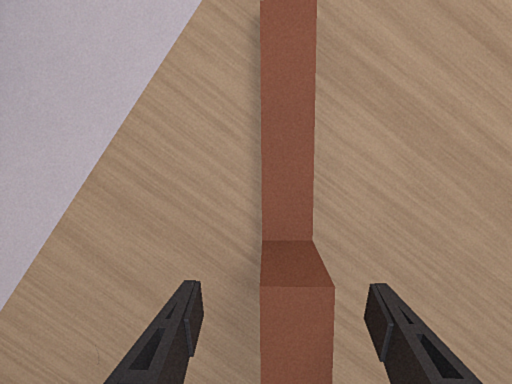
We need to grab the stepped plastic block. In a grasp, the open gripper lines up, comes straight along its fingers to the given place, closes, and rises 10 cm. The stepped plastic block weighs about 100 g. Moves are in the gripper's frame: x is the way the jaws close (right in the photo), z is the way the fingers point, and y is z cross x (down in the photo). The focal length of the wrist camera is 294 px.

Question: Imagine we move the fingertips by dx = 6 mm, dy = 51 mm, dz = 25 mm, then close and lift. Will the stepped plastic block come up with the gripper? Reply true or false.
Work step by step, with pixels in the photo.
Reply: Open fingertips: [230, 337] and [349, 339]
Their height above the table: 26 mm
Way in: clear.
The fingers overlap it by 16 mm from their tips.
Width at the pads: 27 mm
Once gripped, the pads press on it head-on.
Weight: about 100 g
Center of mass: [289, 244]
The pads can hold that.
Answer: true

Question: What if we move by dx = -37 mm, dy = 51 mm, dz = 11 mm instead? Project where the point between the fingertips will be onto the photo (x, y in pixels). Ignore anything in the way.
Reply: [204, 360]
